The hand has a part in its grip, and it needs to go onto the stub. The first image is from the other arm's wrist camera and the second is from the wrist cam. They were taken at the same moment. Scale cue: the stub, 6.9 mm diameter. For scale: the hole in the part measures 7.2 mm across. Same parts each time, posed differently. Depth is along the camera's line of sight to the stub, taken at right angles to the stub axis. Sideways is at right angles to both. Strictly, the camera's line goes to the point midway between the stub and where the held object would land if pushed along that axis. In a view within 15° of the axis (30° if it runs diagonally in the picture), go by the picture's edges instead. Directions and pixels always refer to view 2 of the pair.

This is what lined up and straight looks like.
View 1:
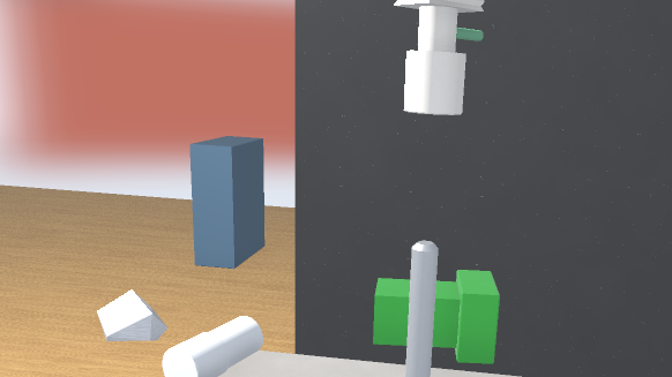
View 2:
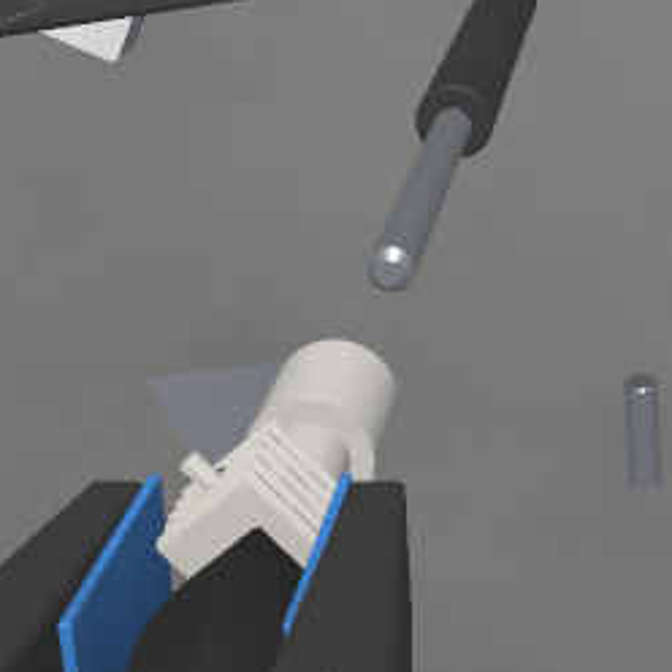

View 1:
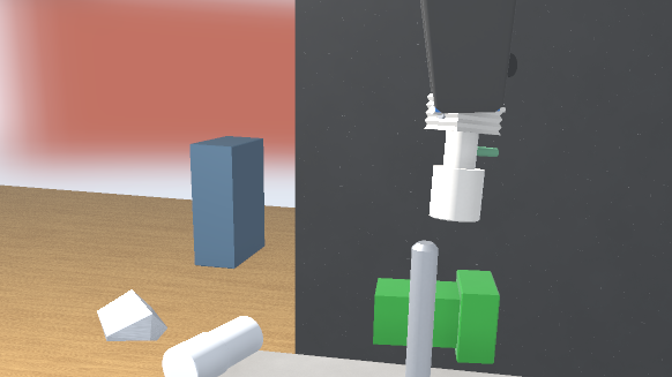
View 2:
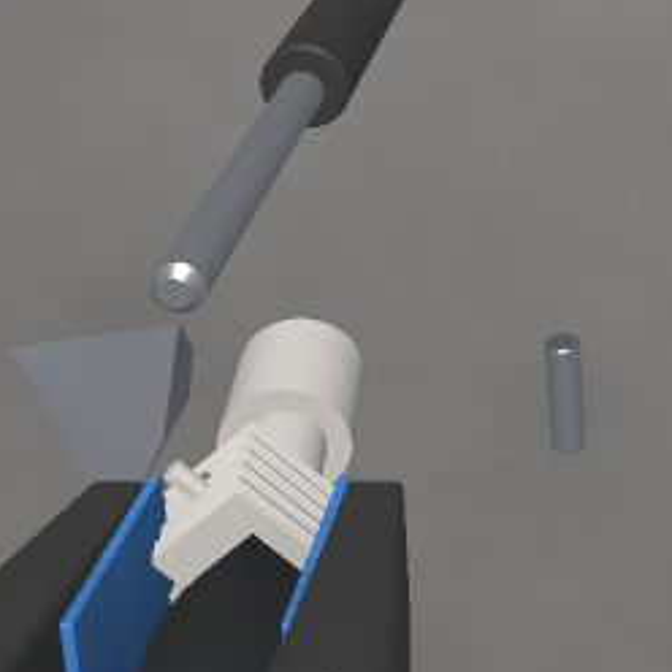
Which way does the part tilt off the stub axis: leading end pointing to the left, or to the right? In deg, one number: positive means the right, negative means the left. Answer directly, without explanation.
-6
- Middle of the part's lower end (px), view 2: x=302, y=369
